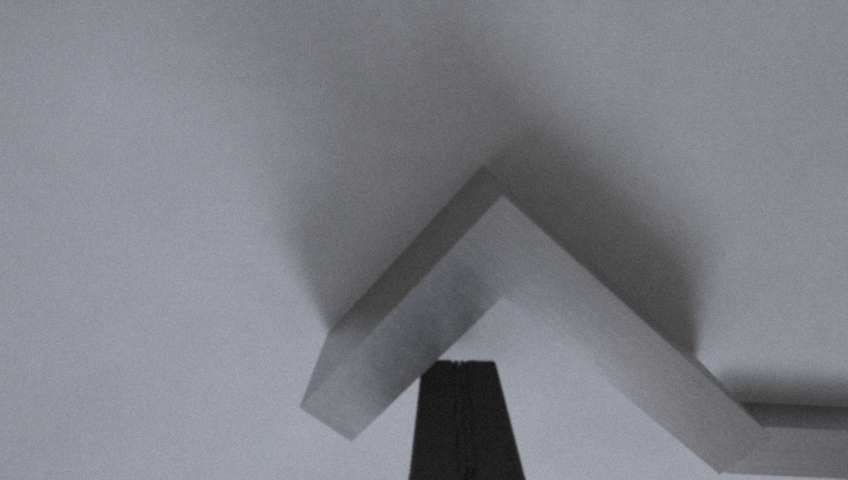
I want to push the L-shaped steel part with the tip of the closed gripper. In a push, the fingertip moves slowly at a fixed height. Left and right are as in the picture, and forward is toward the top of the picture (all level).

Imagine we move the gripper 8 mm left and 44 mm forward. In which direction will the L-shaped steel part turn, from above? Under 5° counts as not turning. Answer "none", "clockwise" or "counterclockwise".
clockwise

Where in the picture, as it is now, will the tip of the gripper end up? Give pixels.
(423, 224)

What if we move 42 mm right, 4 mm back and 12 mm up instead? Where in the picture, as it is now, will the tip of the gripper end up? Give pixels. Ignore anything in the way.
(637, 435)

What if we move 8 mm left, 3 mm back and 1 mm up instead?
(426, 401)

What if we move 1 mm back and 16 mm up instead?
(461, 437)
